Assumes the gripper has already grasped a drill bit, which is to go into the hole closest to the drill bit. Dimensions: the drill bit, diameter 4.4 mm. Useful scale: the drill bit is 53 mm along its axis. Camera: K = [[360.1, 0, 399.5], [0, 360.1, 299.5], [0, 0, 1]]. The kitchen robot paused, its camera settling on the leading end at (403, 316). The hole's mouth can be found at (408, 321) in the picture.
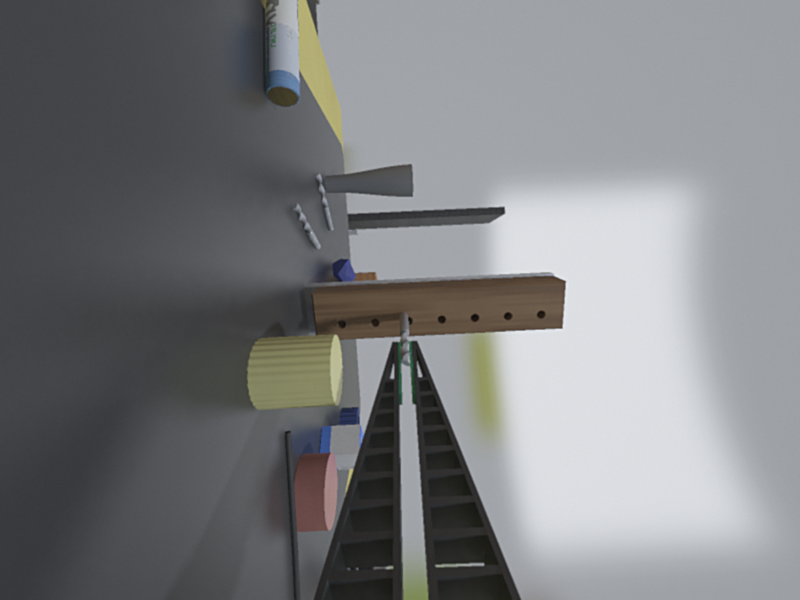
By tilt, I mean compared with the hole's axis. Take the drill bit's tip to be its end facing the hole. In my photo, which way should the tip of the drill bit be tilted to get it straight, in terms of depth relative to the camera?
Away from the camera

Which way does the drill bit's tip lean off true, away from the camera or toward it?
Toward

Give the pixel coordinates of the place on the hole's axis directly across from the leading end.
(408, 321)

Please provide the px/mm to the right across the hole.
1.8

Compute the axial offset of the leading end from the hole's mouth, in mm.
0 mm

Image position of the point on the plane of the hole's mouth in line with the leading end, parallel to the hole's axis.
(403, 315)

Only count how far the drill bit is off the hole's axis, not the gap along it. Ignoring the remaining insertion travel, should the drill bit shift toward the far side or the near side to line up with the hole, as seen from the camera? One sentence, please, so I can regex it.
It should shift toward the far side.

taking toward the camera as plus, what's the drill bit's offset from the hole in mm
+3 mm

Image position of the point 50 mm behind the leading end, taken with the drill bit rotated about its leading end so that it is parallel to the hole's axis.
(407, 351)

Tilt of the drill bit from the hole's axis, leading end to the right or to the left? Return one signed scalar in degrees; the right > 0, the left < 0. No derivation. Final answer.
1

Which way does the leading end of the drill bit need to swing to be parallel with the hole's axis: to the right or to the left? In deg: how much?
left, 1 degree

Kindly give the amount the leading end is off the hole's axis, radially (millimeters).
4 mm
